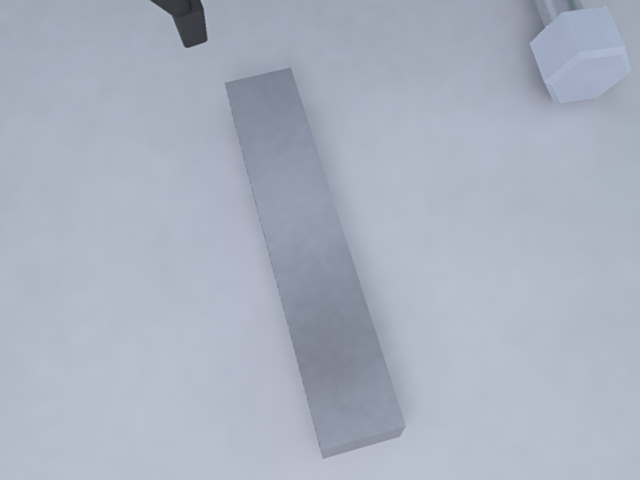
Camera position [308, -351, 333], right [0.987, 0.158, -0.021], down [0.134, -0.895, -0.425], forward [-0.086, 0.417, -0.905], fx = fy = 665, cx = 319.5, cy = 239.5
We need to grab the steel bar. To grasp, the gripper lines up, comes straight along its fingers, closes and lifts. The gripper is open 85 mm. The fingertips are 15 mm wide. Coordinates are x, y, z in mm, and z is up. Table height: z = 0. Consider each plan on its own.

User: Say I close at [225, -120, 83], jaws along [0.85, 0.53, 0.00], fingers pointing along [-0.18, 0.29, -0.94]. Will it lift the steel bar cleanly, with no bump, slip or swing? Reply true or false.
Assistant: false

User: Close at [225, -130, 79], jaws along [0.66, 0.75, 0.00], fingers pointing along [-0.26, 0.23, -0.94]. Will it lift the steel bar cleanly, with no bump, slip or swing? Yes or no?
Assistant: No
